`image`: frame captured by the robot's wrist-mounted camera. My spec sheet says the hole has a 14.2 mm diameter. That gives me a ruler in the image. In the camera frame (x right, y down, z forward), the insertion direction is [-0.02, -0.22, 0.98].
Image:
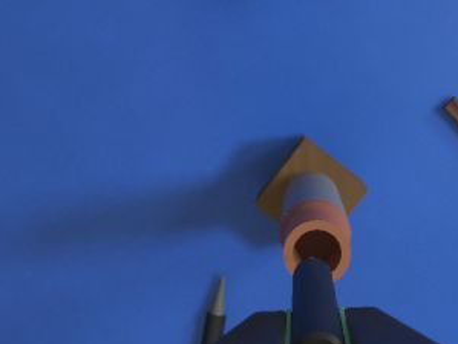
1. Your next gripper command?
It's lined up and straight, so guide it straight in.
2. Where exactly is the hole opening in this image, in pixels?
(317, 253)
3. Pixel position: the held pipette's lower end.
(311, 259)
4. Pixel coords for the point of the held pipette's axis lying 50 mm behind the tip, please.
(314, 310)
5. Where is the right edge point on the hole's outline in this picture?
(341, 253)
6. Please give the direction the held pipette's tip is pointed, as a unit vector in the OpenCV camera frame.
[-0.02, -0.22, 0.98]
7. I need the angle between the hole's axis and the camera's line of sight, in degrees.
12.4 deg
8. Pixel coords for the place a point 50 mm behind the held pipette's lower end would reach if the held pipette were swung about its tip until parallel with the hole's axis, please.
(314, 310)
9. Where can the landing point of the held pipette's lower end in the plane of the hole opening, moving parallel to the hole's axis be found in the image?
(310, 253)
